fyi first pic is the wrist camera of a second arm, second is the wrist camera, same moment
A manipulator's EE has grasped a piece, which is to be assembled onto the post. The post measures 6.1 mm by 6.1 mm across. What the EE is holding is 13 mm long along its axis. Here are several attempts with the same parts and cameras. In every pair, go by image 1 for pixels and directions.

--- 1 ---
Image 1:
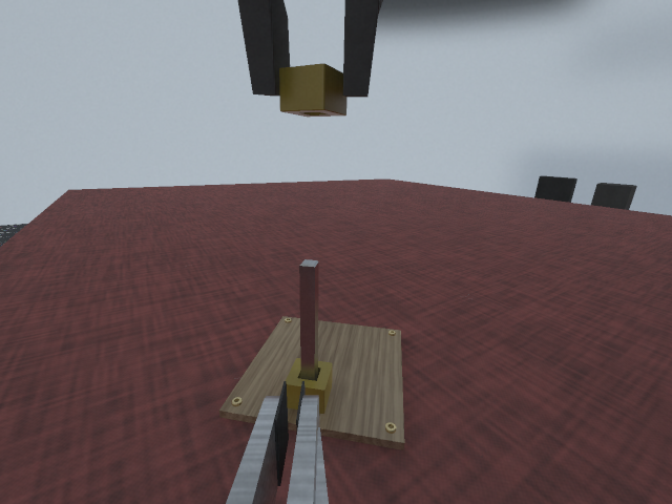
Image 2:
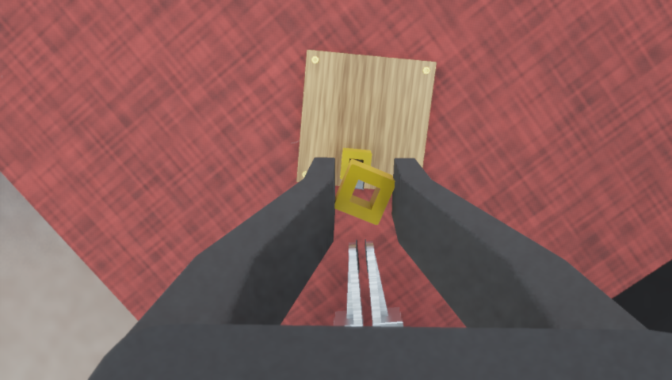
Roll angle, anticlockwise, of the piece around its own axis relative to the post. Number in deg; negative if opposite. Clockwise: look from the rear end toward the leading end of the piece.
-16.8
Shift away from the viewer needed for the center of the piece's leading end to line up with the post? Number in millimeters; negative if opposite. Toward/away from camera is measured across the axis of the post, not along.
-9
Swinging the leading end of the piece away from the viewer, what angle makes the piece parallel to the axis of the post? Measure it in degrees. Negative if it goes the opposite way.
0.0
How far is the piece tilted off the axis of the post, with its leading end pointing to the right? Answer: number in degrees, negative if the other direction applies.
0.0
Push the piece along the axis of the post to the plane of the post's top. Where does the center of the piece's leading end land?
(314, 254)
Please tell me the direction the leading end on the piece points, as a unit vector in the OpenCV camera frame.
[-0.03, 0.94, 0.33]

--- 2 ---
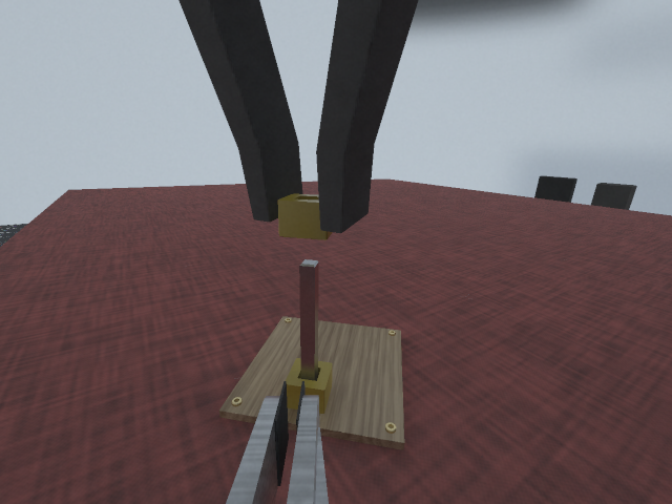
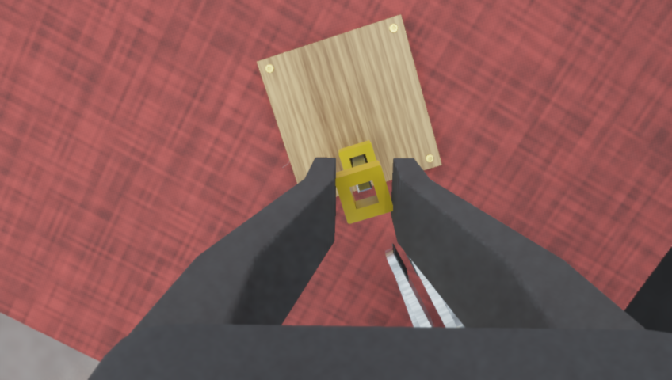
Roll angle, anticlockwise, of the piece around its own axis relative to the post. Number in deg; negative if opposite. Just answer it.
0.0
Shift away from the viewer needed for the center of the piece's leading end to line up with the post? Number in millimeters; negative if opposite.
-1
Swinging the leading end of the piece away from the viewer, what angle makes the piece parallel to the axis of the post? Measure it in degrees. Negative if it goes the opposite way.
0.0
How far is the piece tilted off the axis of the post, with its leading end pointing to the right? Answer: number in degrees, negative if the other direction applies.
0.0
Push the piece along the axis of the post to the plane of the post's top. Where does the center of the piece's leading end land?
(309, 261)
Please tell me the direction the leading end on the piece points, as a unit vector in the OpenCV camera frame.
[-0.03, 0.94, 0.33]

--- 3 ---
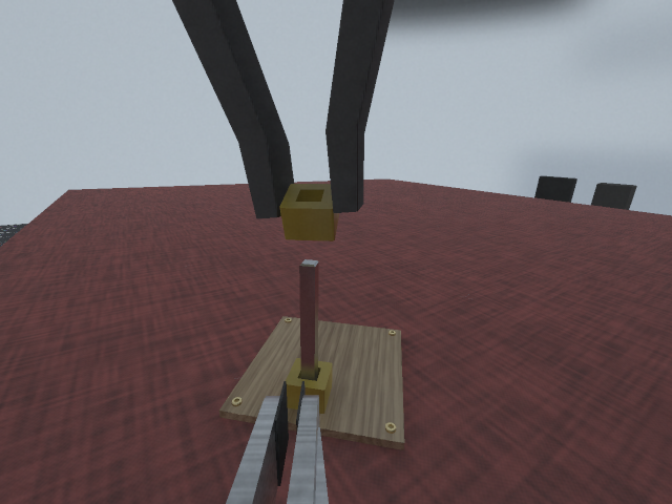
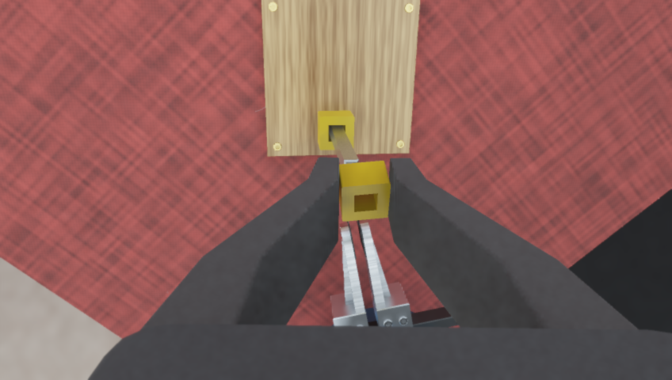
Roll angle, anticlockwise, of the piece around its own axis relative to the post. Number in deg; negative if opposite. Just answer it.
4.4
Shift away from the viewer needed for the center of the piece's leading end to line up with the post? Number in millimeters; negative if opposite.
1
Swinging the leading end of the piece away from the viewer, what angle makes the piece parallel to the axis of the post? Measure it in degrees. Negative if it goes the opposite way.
-19.9
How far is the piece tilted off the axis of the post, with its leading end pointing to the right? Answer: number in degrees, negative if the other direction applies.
4.9
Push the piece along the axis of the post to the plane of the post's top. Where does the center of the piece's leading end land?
(313, 262)
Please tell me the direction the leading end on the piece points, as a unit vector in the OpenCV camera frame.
[0.04, 0.77, 0.64]

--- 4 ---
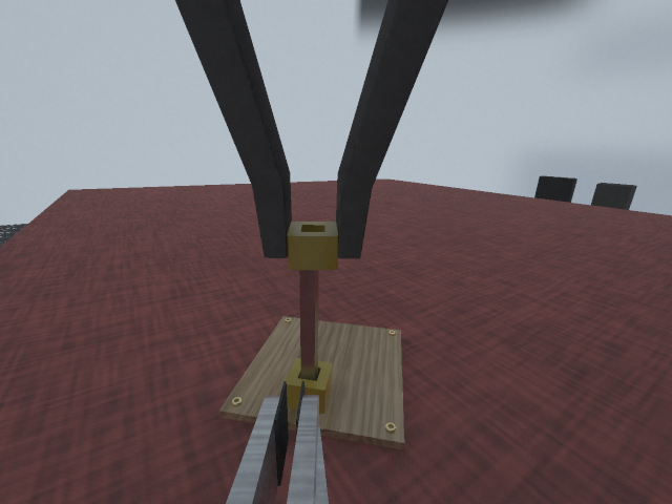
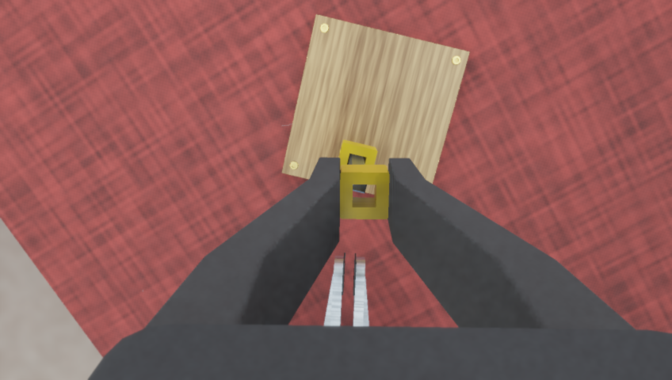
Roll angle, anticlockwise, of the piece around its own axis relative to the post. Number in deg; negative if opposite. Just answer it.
13.0
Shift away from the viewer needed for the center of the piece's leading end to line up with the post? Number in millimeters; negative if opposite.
1
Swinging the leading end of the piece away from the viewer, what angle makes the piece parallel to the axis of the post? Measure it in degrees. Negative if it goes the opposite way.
-3.5
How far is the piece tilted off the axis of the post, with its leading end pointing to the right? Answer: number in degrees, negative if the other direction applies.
0.8
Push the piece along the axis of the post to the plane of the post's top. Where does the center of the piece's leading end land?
(313, 262)
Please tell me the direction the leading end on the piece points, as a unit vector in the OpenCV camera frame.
[-0.02, 0.92, 0.39]
